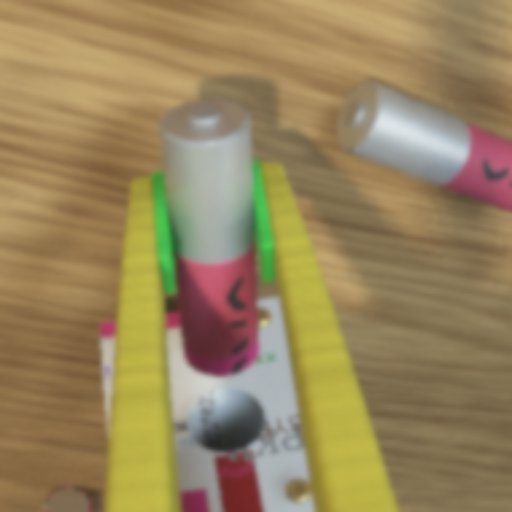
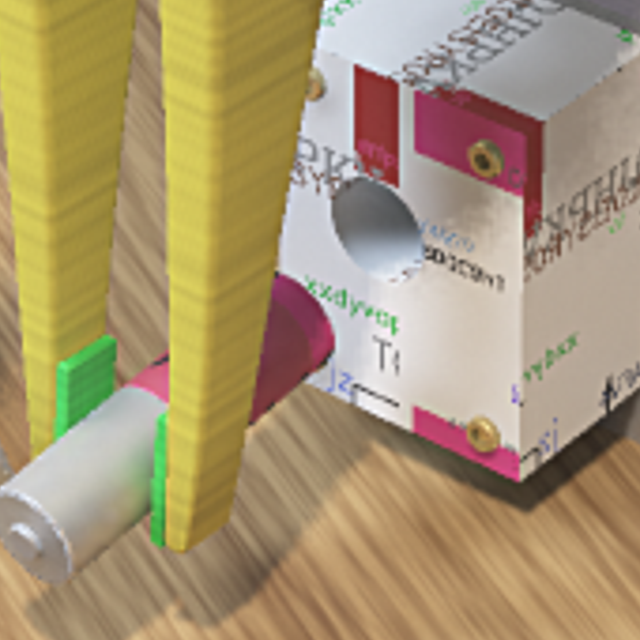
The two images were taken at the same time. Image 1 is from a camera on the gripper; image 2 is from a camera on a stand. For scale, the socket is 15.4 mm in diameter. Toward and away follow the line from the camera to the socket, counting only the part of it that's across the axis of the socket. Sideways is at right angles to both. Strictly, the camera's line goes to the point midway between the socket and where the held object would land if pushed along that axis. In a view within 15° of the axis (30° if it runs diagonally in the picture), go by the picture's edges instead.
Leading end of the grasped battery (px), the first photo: (221, 351)
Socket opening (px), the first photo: (226, 420)
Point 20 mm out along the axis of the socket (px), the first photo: (218, 360)
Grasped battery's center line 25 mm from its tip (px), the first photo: (213, 246)
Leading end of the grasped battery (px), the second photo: (294, 315)
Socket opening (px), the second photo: (377, 230)
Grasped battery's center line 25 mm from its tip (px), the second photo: (165, 424)
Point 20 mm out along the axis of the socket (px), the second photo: (280, 299)
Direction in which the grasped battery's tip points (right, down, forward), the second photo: [0.64, -0.50, 0.58]
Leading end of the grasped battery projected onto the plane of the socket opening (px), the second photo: (372, 260)
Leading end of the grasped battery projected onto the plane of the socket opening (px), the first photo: (227, 398)

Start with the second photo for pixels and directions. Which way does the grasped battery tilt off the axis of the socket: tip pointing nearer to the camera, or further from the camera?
Nearer

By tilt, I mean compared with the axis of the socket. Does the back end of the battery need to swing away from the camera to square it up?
No

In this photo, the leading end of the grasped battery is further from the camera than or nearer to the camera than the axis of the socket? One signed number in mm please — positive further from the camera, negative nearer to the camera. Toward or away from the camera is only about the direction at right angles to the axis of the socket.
4

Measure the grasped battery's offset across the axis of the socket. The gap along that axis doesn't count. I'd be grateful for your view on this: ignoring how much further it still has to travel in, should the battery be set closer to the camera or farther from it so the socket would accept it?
closer

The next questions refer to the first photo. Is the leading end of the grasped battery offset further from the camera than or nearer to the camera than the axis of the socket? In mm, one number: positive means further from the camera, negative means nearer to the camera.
5

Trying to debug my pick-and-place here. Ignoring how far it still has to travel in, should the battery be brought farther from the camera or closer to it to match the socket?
Closer
